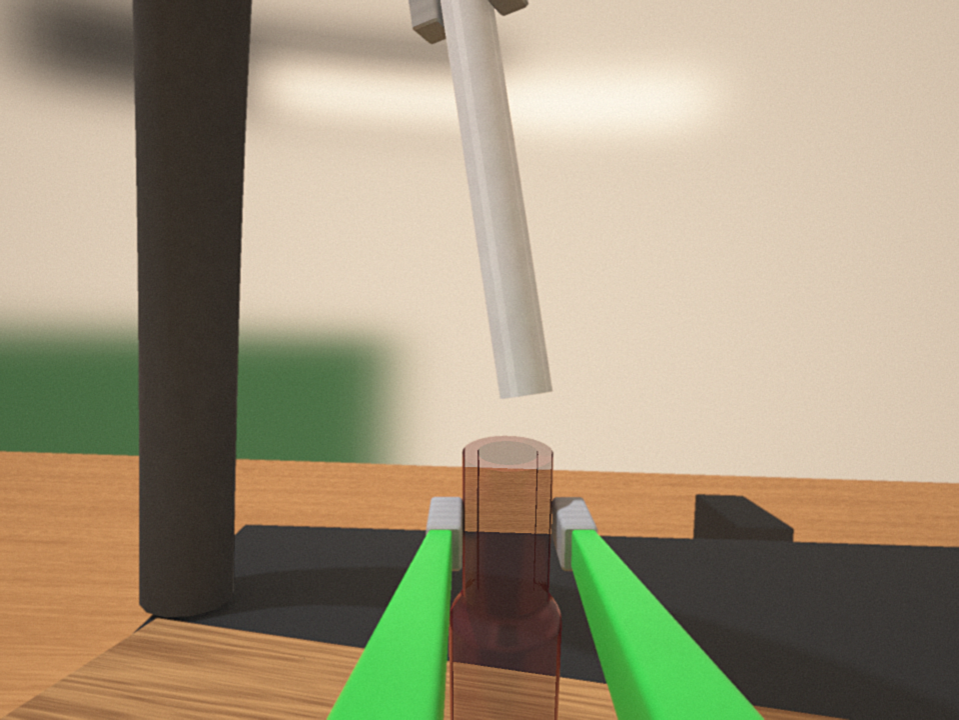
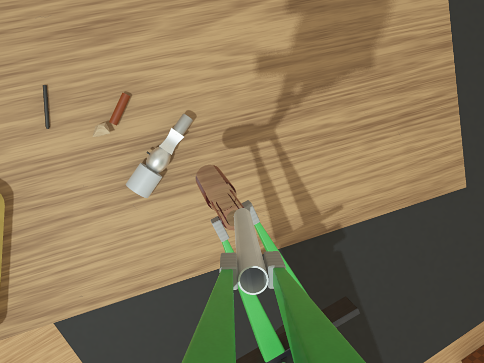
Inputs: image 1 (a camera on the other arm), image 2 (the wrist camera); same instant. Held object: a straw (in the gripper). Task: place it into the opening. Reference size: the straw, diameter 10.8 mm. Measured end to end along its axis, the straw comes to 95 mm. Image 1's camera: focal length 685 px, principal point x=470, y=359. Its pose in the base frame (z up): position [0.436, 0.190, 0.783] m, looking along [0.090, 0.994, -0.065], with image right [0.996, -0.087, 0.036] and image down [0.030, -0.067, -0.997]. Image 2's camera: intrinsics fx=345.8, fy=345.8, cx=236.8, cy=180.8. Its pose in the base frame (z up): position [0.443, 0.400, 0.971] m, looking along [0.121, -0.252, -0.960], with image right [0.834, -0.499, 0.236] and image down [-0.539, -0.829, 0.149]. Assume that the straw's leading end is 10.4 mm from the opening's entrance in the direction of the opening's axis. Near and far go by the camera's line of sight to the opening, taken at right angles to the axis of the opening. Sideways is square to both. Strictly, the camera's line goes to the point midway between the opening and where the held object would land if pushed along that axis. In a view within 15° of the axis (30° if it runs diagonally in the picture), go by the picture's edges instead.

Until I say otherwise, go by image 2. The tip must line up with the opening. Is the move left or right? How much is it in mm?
Left, 4.4 mm
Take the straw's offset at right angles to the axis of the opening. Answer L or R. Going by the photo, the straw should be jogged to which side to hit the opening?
L
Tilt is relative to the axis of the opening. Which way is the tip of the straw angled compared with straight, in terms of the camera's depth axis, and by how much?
Away from the camera, 19°
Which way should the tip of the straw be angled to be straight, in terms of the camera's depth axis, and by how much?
Toward the camera, 19°
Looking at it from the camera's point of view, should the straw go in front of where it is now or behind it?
behind
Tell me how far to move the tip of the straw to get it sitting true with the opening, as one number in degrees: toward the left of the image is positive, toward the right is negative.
6°
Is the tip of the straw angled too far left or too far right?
Too far right
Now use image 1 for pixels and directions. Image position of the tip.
x=526, y=395
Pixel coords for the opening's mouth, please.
x=507, y=452
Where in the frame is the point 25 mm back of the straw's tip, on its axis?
x=507, y=273
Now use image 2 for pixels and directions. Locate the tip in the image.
x=242, y=216
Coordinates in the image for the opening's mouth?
x=235, y=218
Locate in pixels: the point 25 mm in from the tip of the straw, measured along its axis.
x=244, y=227
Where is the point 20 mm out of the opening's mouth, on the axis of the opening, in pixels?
x=244, y=232
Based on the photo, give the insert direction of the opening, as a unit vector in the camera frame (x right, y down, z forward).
[-0.28, -0.34, 0.90]
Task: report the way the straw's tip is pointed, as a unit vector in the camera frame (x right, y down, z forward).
[-0.03, -0.14, 0.99]
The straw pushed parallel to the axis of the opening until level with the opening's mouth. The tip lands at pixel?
x=237, y=209
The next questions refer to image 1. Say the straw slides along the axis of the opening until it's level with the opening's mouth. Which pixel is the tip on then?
x=525, y=443
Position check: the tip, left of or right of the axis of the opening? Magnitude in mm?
Right, 3.5 mm
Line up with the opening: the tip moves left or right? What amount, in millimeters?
Left, 3.5 mm
